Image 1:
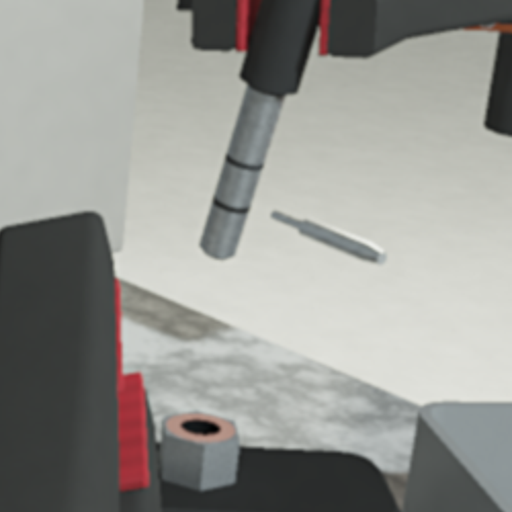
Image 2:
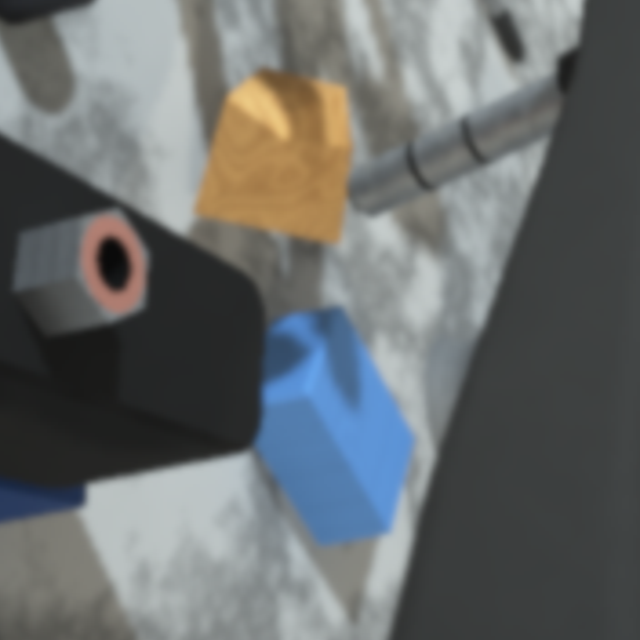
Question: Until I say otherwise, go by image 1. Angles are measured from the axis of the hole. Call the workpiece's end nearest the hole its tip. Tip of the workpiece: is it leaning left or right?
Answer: Left.
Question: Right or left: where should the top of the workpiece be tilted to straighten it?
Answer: left
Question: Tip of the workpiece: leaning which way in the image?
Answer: Left
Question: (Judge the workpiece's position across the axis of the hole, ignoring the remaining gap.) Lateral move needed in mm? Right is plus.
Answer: 0.6 mm
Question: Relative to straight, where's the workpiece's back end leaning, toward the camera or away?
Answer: It's leaning toward the camera.
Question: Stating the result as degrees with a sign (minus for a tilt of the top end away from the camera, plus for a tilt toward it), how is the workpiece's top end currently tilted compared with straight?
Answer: +6°
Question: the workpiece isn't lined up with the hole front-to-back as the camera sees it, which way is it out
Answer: forward, toward the camera
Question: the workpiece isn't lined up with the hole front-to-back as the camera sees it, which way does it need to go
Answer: back, away from the camera
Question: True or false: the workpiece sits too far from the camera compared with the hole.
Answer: False
